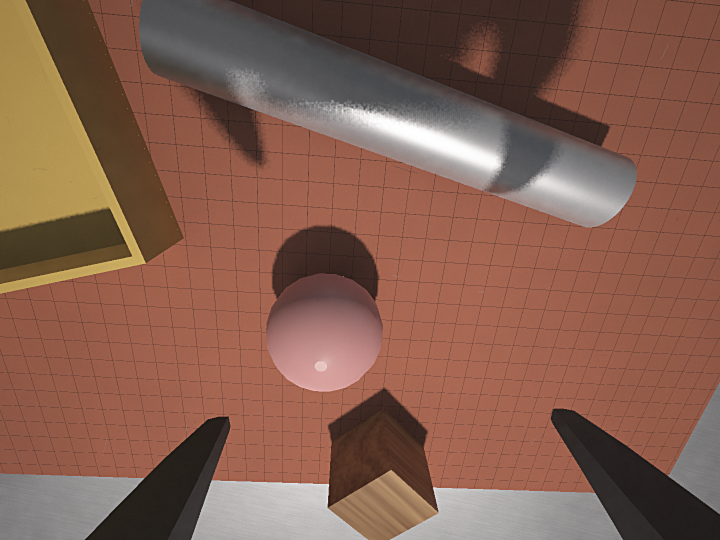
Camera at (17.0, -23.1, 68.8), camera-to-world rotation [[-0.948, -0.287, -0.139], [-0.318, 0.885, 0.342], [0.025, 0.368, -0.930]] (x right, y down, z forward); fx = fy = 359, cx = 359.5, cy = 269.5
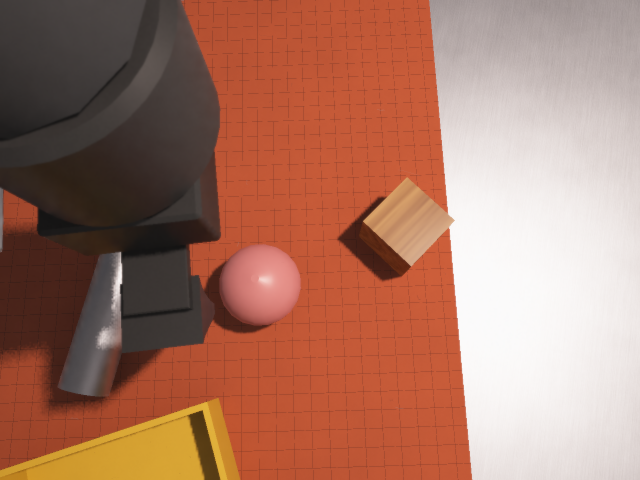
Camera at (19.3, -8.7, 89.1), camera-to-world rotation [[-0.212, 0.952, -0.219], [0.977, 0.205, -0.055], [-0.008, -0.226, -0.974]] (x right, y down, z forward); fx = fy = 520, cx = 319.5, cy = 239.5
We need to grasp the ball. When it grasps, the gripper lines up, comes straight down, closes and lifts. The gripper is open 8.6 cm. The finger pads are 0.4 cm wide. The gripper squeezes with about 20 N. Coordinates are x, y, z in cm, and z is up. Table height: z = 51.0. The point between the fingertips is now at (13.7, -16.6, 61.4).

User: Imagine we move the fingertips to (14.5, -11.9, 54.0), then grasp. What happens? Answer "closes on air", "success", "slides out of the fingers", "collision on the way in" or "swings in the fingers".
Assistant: slides out of the fingers

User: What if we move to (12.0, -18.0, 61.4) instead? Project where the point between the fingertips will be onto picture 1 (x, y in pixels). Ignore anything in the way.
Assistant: (469, 393)

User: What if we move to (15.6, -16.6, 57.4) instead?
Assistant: (330, 322)

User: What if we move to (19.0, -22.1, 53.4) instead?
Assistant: (294, 137)

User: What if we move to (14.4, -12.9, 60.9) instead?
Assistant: (327, 490)

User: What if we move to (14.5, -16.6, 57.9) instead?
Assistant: (360, 339)

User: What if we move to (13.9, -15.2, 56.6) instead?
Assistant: (361, 353)
